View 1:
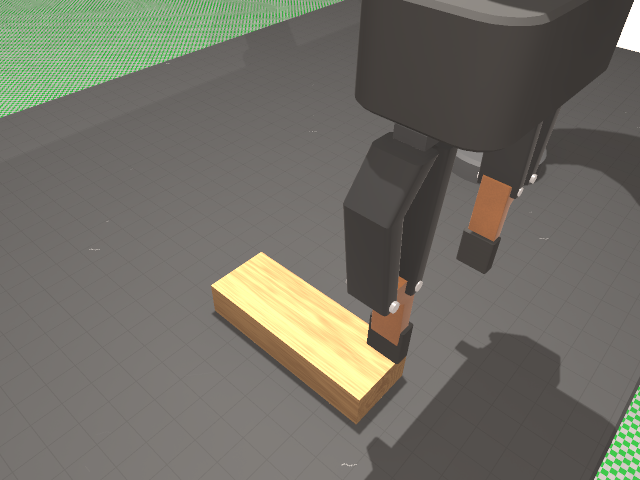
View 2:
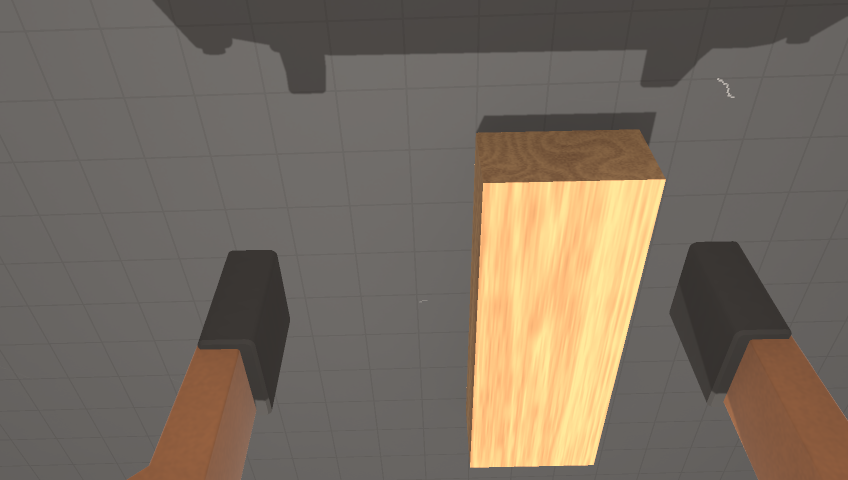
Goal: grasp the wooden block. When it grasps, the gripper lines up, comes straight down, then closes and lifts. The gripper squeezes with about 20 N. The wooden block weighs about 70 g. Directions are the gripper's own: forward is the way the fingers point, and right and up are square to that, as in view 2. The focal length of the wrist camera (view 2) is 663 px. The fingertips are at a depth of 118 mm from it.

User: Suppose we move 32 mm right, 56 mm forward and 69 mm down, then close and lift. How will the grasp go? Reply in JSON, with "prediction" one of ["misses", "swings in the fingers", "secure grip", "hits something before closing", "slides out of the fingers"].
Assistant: {"prediction": "secure grip"}

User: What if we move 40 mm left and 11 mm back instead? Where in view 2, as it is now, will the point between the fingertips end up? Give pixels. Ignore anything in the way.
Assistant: (242, 333)

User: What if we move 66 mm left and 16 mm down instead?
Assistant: (137, 351)

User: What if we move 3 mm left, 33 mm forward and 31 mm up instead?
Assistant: (456, 40)

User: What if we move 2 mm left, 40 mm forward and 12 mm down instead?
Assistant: (457, 204)

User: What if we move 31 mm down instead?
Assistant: (475, 394)

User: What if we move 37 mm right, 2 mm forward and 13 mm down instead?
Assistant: (672, 319)
